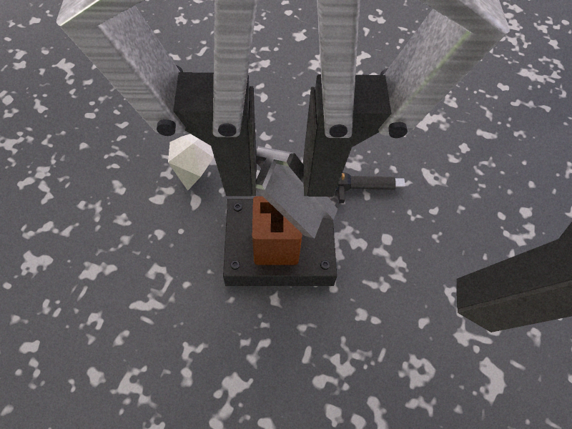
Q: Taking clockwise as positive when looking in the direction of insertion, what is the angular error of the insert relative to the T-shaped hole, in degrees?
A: 25°
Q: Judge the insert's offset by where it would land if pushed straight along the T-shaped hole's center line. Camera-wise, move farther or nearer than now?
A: Farther
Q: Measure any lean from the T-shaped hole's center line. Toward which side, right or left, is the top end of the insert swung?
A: left
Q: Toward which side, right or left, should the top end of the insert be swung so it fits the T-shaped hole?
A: right
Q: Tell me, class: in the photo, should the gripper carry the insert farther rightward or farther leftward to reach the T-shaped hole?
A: It should carry it farther leftward.
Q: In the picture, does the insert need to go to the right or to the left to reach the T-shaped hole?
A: It needs to go to the left.
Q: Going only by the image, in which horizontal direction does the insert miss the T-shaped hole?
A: Rightward
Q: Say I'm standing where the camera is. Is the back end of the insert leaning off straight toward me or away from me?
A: Toward
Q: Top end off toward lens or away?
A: toward
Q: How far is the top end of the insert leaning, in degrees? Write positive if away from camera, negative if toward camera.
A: -8°
